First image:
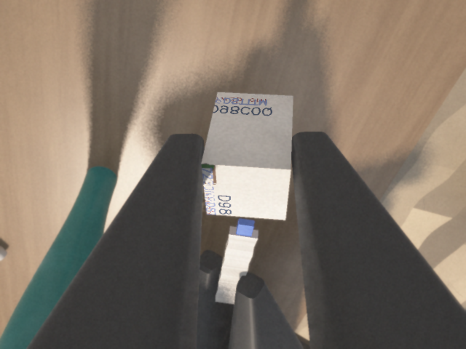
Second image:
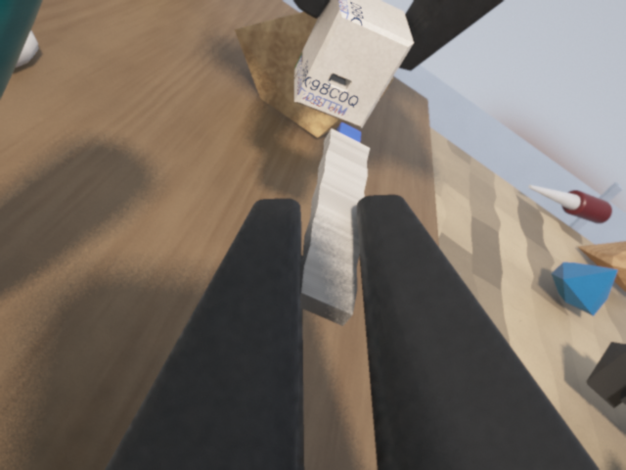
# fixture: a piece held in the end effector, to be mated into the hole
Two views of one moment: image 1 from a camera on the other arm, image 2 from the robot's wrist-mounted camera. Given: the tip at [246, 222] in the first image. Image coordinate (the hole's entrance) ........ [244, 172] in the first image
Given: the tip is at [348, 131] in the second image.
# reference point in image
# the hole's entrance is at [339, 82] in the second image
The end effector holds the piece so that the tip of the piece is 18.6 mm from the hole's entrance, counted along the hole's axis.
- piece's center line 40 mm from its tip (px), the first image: [227, 292]
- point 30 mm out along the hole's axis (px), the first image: [244, 244]
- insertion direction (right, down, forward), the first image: [-0.03, -0.68, -0.74]
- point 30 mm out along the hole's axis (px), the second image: [347, 171]
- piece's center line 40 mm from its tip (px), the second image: [326, 282]
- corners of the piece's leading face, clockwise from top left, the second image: [341, 121], [361, 132], [356, 140], [336, 130]
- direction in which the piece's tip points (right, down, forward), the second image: [0.12, -0.63, 0.76]
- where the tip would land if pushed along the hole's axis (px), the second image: [343, 80]
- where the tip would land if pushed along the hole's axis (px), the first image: [246, 174]

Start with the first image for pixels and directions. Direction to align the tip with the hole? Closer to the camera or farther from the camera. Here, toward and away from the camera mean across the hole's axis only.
farther

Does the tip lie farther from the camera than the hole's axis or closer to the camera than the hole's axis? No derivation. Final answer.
closer

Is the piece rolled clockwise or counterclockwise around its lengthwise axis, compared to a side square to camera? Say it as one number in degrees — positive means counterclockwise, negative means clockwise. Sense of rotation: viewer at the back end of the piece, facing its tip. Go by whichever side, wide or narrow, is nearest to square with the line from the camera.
-8

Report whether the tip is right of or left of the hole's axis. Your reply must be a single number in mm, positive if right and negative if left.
0.5

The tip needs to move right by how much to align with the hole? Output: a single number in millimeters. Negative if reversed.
-0.5

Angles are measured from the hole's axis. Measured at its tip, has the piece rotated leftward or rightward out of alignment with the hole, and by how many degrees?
Rightward, 9°

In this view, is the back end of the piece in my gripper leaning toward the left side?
Yes

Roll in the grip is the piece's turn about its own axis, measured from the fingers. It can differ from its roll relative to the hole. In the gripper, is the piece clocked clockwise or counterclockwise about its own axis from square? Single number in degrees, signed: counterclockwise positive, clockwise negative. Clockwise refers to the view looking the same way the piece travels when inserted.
-28

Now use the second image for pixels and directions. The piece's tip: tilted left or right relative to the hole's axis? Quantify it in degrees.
right, 7°

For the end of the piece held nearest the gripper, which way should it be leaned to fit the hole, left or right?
right
